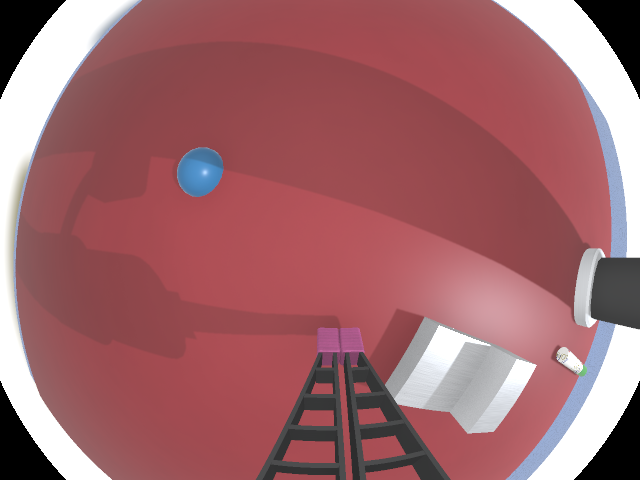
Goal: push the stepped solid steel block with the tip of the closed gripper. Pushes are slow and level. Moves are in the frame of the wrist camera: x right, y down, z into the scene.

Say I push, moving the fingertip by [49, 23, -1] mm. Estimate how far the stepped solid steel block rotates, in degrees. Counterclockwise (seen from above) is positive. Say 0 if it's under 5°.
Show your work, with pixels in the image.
The push goes from [338, 335] to [423, 364].
In the image, it goes mostly right.
The center of mass is at [469, 379]. Projected to the push's height, it's at [463, 374].
The push's line passes through the center of mass.
Pushing right, through the center of mass, slides it with almost no turn.
Answer: 0

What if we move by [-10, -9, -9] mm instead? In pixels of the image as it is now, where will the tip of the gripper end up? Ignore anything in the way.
[317, 326]
